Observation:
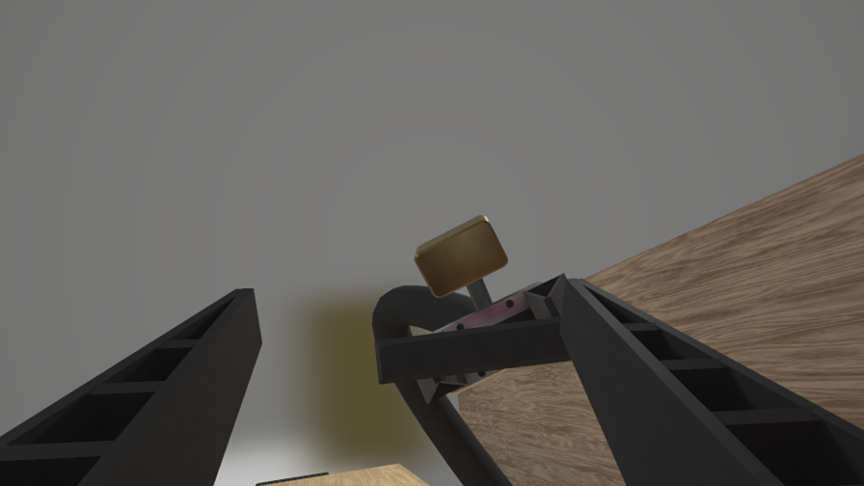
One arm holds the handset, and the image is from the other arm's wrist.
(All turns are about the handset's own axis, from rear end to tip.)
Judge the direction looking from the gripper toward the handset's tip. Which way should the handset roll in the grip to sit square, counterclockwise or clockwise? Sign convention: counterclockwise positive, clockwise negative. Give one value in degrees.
-18
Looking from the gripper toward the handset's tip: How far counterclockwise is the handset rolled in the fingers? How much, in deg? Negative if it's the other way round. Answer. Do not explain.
18
